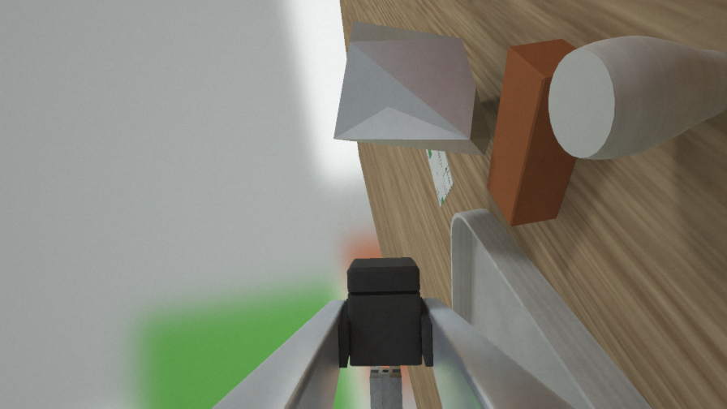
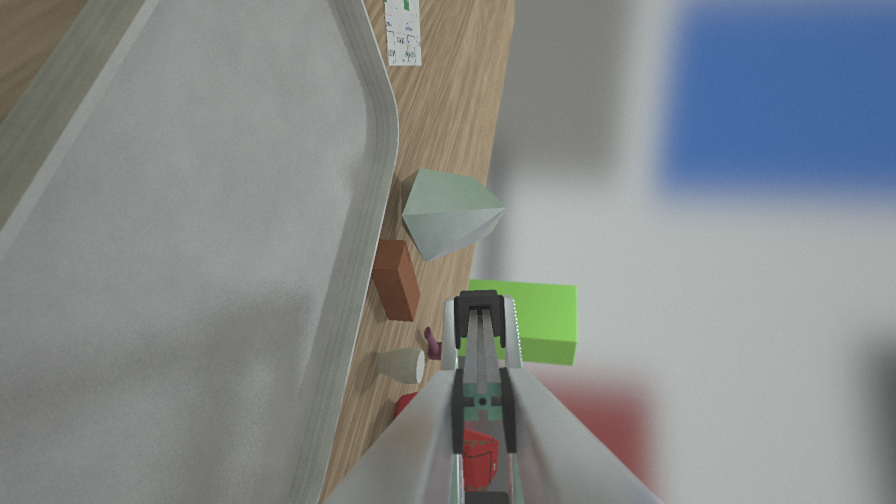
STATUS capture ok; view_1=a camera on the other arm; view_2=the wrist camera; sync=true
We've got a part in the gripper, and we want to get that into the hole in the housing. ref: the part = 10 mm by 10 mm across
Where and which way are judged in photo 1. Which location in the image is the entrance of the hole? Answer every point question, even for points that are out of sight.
[385, 351]
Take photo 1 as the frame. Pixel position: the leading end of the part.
[385, 371]
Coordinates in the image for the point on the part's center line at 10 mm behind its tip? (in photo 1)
[386, 401]
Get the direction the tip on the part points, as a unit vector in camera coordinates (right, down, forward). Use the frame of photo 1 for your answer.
[-0.03, -1.00, 0.00]
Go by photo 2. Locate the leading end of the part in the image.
[479, 319]
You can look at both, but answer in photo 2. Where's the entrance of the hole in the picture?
[479, 316]
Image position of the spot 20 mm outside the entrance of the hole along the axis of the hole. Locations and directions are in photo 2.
[479, 323]
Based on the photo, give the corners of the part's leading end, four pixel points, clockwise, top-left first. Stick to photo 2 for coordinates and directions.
[469, 309], [489, 309], [490, 328], [470, 329]
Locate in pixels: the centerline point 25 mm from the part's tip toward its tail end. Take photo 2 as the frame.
[480, 328]
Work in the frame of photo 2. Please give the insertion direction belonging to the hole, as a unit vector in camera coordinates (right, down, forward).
[0.05, -0.04, 1.00]
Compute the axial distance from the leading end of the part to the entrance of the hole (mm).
6.1 mm
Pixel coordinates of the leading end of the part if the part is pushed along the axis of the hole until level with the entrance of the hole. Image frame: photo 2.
[479, 317]
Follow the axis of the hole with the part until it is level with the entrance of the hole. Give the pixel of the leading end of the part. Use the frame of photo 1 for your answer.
[384, 352]
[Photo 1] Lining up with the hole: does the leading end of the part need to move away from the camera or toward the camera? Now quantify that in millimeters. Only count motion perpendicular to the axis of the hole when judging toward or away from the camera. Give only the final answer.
away, 0.1 mm
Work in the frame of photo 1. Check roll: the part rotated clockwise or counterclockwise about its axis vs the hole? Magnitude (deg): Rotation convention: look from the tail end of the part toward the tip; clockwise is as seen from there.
0°
